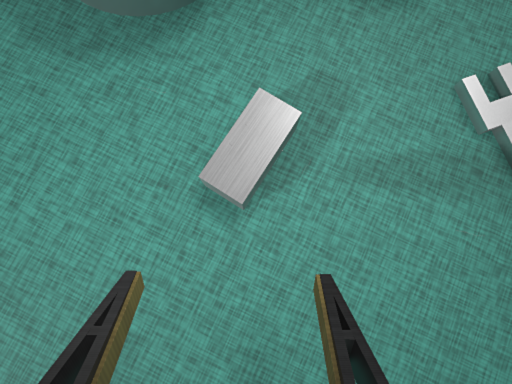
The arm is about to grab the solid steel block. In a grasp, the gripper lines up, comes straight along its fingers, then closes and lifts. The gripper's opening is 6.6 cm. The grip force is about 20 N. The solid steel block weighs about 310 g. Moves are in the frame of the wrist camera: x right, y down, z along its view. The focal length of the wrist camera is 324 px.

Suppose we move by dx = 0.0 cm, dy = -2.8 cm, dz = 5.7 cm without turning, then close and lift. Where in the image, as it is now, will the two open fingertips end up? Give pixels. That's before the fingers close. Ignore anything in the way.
(177, 200) and (295, 202)

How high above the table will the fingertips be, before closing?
1.0 cm

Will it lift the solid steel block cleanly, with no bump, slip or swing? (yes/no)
no

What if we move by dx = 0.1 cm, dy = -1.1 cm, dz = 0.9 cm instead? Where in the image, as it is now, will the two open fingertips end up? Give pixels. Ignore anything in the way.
(153, 245) and (312, 248)

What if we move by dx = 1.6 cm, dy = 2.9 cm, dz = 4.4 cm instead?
(202, 311) and (329, 313)

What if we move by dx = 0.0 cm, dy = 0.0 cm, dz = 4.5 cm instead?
(172, 255) and (298, 257)

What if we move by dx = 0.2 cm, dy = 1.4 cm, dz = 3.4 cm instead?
(170, 289) and (305, 292)
